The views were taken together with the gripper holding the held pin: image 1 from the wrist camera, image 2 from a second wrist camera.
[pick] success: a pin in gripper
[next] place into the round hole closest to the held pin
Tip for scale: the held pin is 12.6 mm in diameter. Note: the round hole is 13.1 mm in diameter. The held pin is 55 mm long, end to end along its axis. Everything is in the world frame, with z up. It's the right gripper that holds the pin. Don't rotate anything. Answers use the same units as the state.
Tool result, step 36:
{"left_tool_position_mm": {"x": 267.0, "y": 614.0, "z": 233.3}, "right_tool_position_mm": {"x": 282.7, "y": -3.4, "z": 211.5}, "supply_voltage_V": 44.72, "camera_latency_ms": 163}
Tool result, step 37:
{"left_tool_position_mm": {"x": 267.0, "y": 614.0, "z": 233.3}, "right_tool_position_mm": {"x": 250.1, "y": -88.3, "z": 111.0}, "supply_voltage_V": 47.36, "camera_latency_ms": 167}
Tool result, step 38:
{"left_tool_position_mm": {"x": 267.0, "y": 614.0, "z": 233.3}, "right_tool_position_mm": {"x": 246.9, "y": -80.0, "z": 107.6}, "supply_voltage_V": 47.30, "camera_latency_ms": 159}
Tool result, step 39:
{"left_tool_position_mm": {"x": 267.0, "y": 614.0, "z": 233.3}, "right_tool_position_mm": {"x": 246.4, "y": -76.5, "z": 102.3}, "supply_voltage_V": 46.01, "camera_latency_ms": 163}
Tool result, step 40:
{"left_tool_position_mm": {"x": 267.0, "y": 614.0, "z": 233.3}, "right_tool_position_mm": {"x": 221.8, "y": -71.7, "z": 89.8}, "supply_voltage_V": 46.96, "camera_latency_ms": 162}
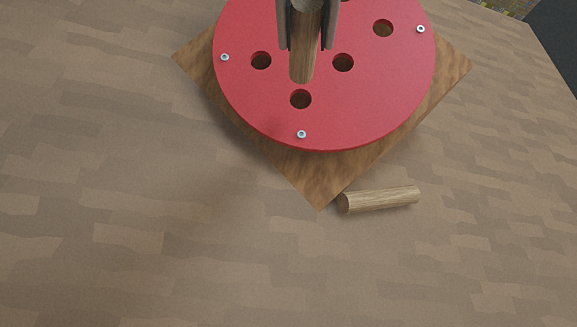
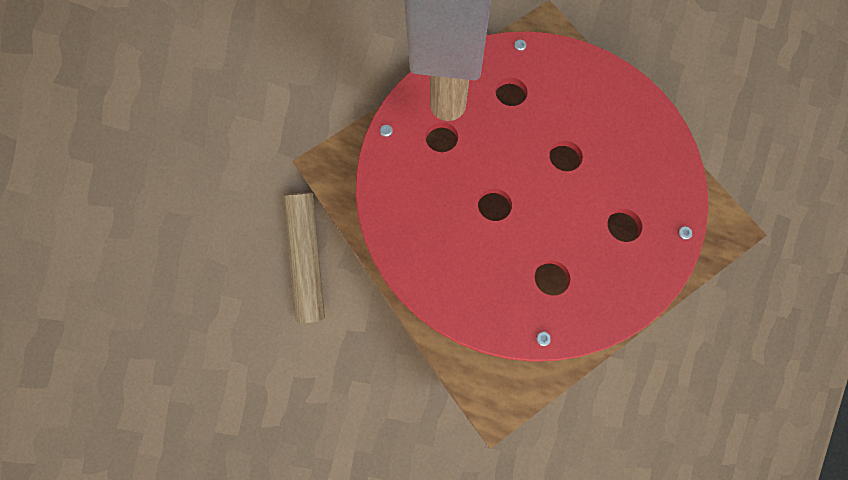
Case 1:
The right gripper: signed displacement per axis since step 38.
{"x": -25.1, "y": 8.3, "z": -17.8}
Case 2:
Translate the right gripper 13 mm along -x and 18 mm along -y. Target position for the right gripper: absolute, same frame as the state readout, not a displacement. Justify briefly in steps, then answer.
Now at {"x": 221.8, "y": -71.7, "z": 89.8}
Move by {"x": -13.0, "y": -18.0, "z": 0.0}
x: 221.8 - 13.0 = 208.8
y: -71.7 - 18.0 = -89.7
z: 89.8 + 0.0 = 89.8
So: {"x": 208.8, "y": -89.7, "z": 89.8}
